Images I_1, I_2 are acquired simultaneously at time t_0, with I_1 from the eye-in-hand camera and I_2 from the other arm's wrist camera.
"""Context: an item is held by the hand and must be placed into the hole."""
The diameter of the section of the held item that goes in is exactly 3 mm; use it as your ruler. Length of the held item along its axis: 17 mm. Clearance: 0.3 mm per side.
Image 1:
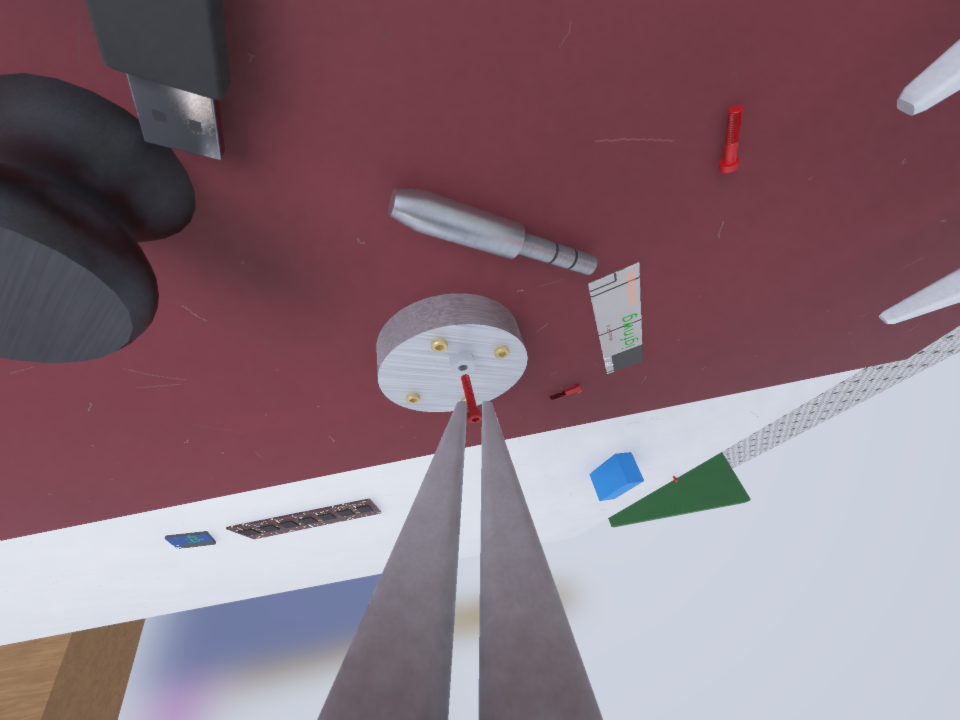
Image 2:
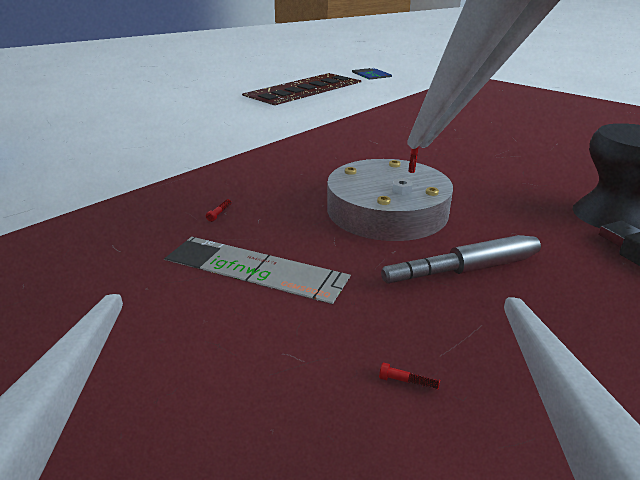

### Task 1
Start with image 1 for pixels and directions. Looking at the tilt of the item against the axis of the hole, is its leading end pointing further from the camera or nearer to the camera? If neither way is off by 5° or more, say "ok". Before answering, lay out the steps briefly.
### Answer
If it were straight, the item would be seen about 57° from end-on
It's seen about 54° from end-on
Its rear end leans 57 - 54 = 3° nearer to the camera, so its leading end points further from the camera
Answer: ok
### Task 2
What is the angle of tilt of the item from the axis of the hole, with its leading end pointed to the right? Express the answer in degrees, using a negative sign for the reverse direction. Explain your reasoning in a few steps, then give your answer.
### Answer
Leading end at (464, 376)
10 mm back along its center line: (471, 401)
If it were straight, that would be at (470, 402)
The difference has a component of 0.9 px to the right
At about 3.16 px/mm, that's 0.9 / 3.16 = 0.3 mm
Its rear end leans asin(0.3 / 10) = 2° that way, so its leading end points to the left
Answer: -2
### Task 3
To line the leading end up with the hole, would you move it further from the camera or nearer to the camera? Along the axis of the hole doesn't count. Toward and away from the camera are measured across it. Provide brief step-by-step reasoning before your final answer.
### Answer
Image 1: leading end at (464, 376), hole at (463, 367)
Image 2: leading end at (411, 171), hole at (402, 182)
Let g be the gap along the axis, d the offset away from image 1's camera, and s the offset to the right in image 1
s ≈ 0.0 mm
In image 1 it looks 3.0 mm out along the axis: 0.83 g + 0.57 d = 3.0
In image 2 it looks 3.3 mm across the axis (right is positive): -0.86 d - 0.5 s = 3.3
Solving: g = 6.2 mm, d = -3.8 mm
Answer: further
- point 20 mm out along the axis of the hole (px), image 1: (473, 418)
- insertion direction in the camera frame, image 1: [-0.19, -0.80, 0.57]
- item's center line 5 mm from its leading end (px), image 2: (413, 160)
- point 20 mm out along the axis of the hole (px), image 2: (407, 138)
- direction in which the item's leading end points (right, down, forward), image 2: [-0.02, 0.83, 0.56]
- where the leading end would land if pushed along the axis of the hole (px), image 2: (410, 184)
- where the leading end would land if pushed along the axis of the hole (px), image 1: (461, 361)
